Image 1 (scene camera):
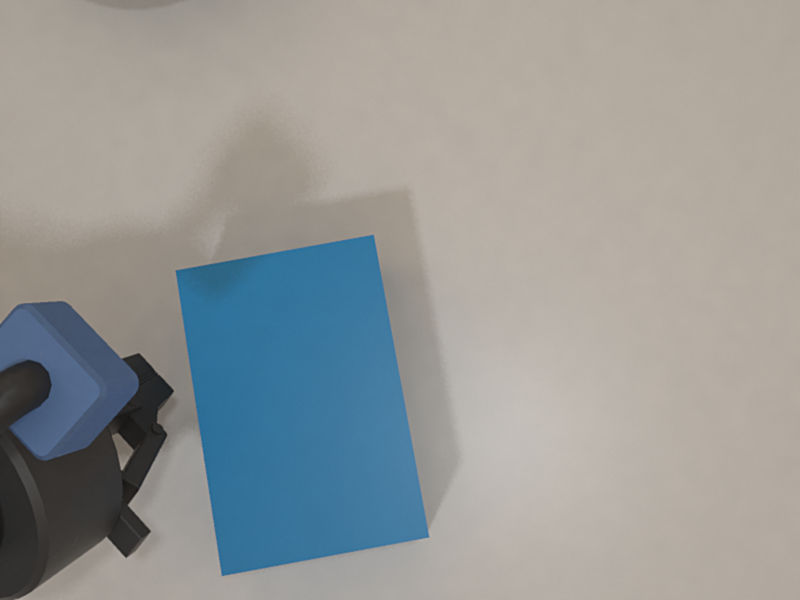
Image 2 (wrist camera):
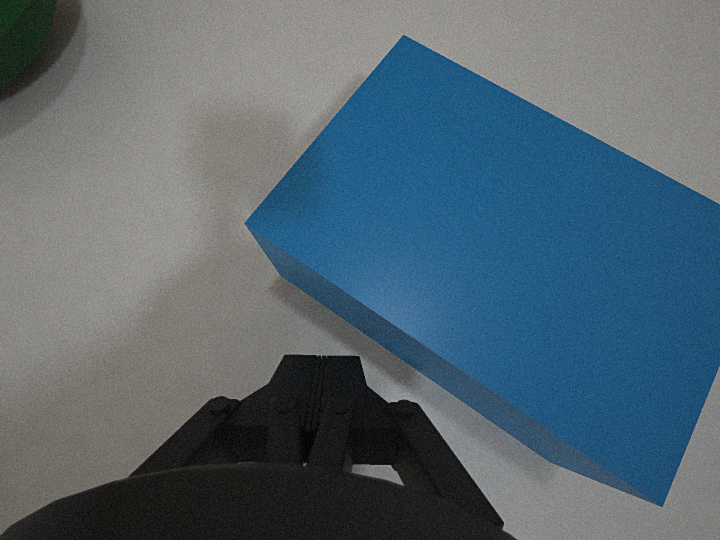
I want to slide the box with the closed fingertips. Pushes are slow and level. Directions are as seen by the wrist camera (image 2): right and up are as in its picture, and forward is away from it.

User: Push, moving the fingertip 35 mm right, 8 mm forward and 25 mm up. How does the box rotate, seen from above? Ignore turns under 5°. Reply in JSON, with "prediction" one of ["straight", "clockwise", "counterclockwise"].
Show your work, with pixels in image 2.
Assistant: The push goes from [322, 371] to [436, 285].
In image 2, it goes mostly right.
The center of mass is at [480, 258]. Projected to the push's height, it's at [486, 251].
The push's line passes through the center of mass.
Pushing right, through the center of mass, slides it with almost no turn.
Answer: {"prediction": "straight"}
